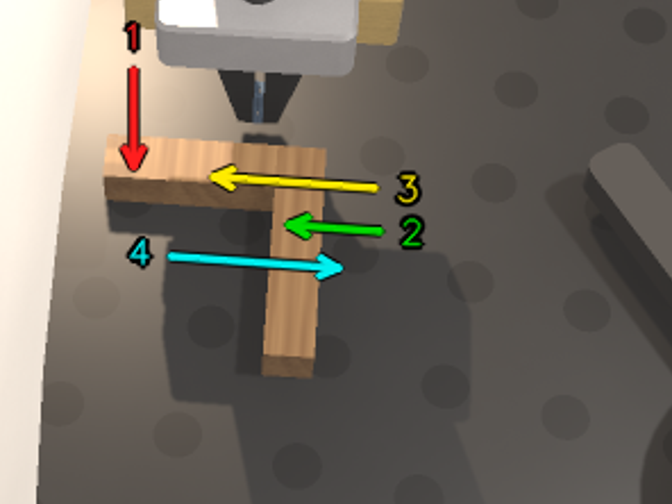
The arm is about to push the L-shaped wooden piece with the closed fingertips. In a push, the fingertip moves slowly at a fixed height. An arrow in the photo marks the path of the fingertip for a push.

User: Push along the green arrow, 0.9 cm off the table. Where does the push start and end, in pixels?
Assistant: From (380, 231) to (289, 225)

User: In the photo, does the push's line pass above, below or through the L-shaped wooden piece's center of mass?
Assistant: Through it

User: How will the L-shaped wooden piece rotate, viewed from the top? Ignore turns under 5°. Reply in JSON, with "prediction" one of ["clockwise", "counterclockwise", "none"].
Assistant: {"prediction": "none"}
